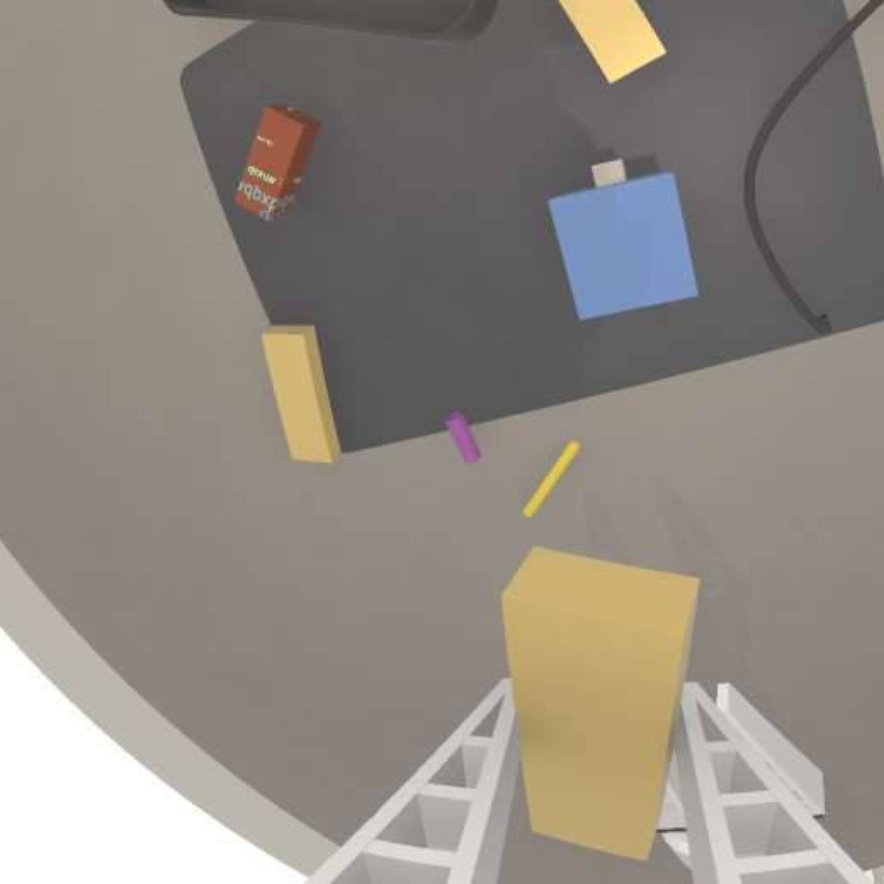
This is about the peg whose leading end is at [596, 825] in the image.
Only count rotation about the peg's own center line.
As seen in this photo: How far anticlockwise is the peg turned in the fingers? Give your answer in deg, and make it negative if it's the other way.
-16.1
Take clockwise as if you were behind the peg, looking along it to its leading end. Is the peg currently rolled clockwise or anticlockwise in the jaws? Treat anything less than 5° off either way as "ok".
Clockwise
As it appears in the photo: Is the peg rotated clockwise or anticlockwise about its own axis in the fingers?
Clockwise
